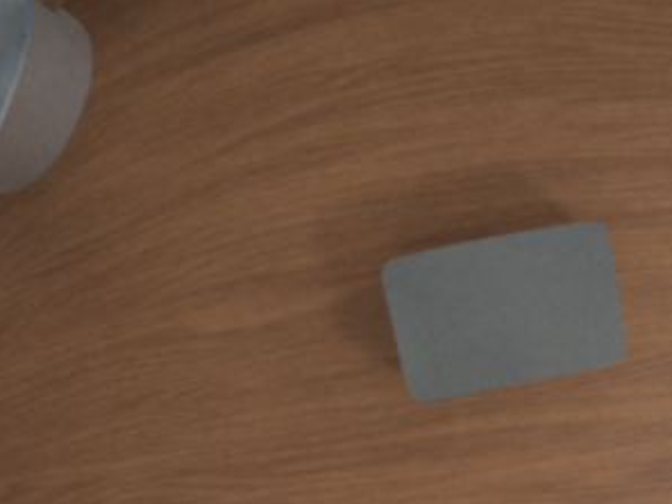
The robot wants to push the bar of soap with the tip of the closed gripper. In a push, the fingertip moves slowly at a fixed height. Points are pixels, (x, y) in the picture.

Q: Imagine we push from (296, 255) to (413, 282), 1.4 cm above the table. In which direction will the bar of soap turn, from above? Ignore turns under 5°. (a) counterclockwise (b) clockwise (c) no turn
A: c
